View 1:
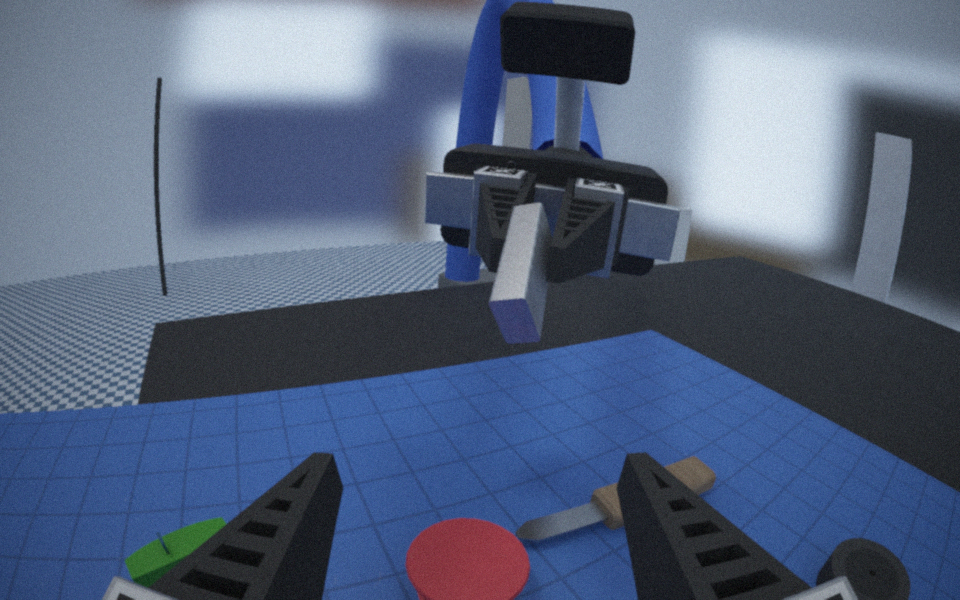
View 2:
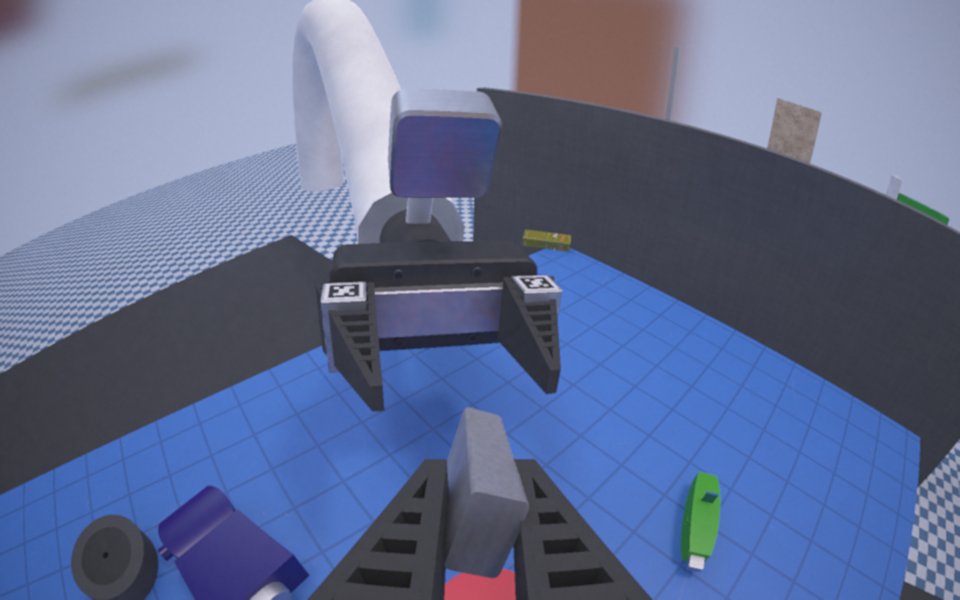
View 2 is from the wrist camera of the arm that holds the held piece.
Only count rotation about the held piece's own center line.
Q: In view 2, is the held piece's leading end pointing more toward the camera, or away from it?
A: Away
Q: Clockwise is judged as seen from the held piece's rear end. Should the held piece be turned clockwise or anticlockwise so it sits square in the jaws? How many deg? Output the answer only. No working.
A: 17.7 deg anticlockwise
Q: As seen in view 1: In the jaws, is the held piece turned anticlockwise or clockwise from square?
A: Anticlockwise
